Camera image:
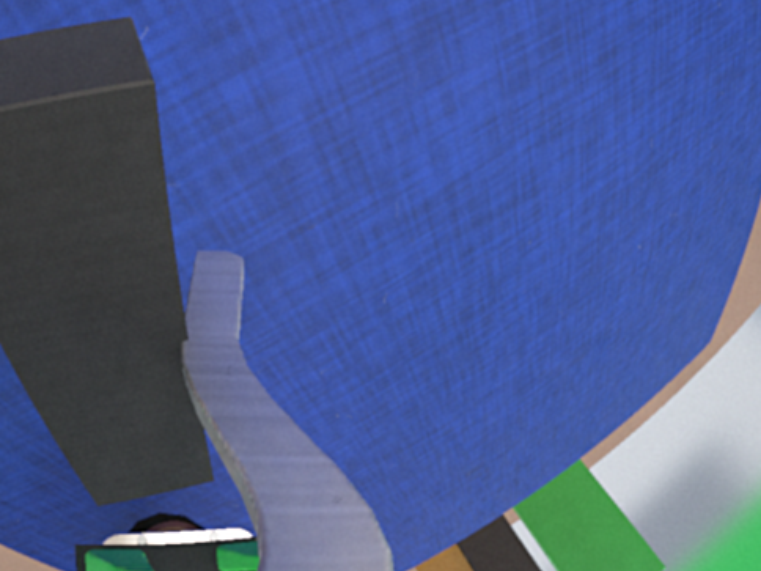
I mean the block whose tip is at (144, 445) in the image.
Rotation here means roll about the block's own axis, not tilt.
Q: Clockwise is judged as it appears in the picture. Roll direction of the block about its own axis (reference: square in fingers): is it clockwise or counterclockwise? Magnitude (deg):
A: Counterclockwise, 20 deg
